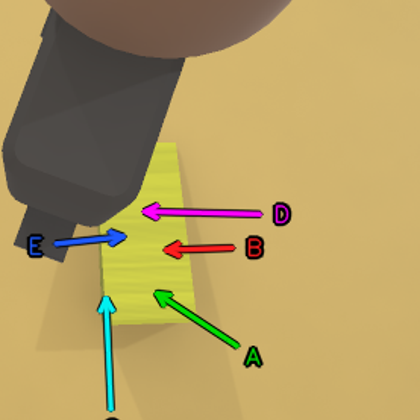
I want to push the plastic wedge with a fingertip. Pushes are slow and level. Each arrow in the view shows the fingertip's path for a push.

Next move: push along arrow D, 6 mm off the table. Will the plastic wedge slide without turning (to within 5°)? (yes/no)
no
